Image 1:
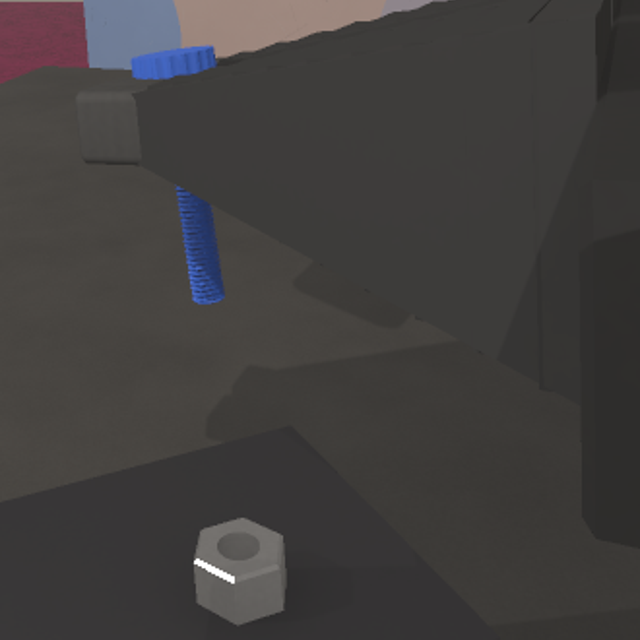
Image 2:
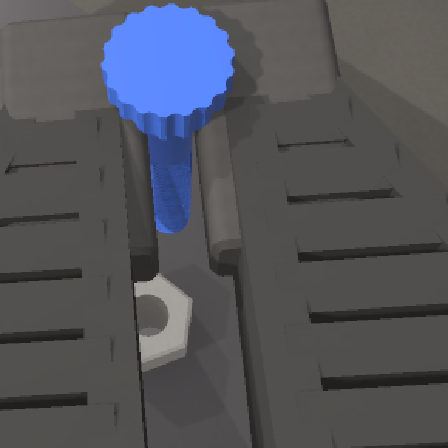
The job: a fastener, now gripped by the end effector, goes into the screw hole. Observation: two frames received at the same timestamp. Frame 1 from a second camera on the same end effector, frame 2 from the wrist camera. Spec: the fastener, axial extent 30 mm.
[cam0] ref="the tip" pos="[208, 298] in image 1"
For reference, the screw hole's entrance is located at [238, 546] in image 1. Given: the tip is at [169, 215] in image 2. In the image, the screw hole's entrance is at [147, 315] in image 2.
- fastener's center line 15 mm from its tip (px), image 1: [190, 176]
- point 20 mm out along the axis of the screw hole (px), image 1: [224, 392]
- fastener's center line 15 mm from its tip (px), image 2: [168, 147]
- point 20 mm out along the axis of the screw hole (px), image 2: [143, 270]
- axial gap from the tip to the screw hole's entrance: 30.2 mm
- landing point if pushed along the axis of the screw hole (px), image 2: [170, 293]
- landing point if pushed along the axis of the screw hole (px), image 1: [229, 526]
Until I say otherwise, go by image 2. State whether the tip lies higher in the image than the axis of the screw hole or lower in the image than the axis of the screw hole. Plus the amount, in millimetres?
higher, 2.6 mm
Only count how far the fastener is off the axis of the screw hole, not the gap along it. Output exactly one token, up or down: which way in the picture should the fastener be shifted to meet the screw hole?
down
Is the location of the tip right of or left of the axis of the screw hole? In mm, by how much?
right, 2.9 mm
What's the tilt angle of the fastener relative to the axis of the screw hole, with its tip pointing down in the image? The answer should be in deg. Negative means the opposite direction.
4
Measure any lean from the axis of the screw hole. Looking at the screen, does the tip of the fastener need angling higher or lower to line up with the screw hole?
Higher
